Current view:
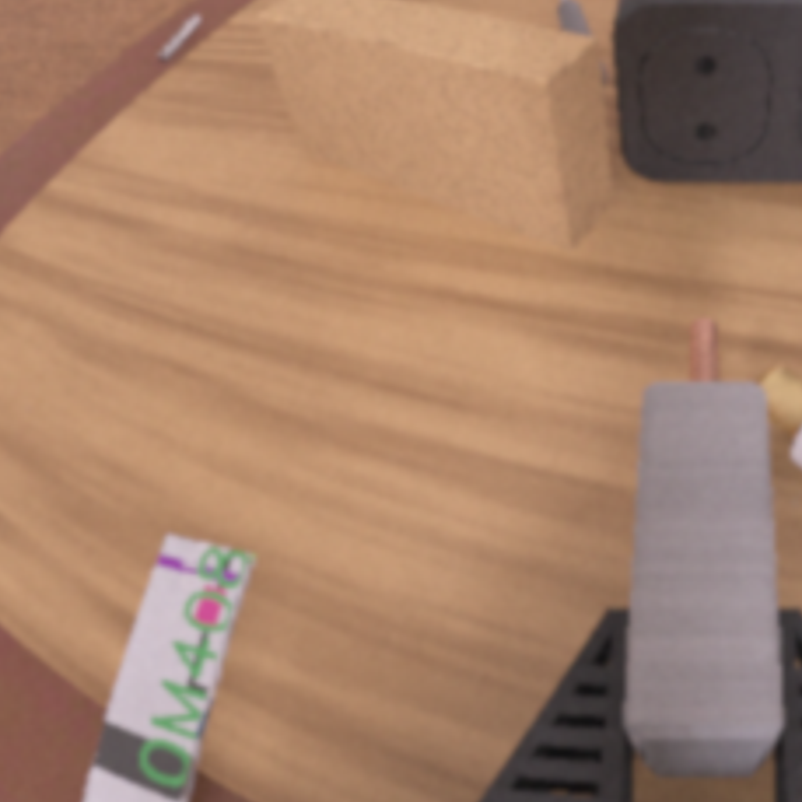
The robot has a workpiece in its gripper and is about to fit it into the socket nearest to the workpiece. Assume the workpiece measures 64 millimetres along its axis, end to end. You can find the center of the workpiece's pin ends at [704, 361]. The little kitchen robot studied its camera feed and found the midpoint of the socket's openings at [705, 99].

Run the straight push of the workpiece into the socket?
Yes. It's lined up and straight, so slide it straight in.
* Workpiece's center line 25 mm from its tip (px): [704, 495]
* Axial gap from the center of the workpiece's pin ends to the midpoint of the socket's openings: 77.7 mm
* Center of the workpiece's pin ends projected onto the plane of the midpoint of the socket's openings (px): [704, 101]
